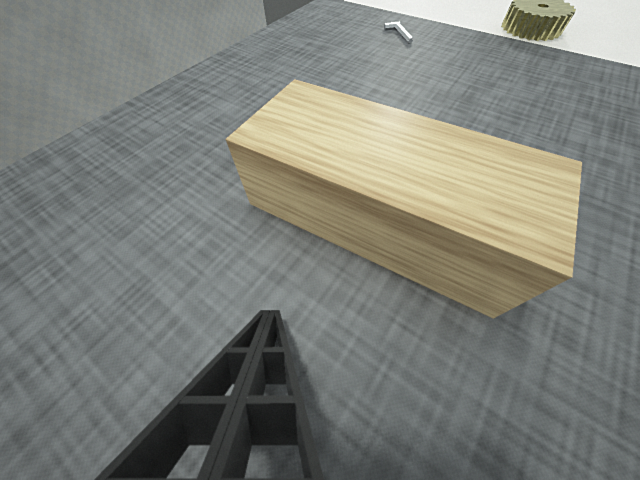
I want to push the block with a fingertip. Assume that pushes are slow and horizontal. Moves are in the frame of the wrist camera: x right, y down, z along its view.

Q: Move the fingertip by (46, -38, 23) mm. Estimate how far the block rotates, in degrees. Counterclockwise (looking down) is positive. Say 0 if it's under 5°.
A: 13

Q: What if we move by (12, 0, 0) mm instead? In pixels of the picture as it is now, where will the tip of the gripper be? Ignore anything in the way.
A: (302, 321)
